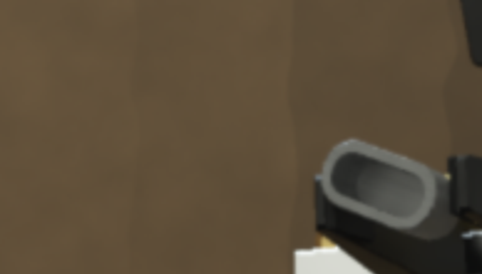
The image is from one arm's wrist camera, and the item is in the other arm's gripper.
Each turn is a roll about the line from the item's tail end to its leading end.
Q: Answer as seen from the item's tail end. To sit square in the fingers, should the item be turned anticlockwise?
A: No
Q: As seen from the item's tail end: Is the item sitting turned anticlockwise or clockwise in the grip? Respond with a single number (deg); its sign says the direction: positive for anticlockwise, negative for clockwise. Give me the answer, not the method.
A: 26
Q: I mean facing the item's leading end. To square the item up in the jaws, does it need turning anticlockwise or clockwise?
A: Anticlockwise
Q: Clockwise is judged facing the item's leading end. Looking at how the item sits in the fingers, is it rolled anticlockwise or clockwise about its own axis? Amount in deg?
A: Clockwise, 26 degrees
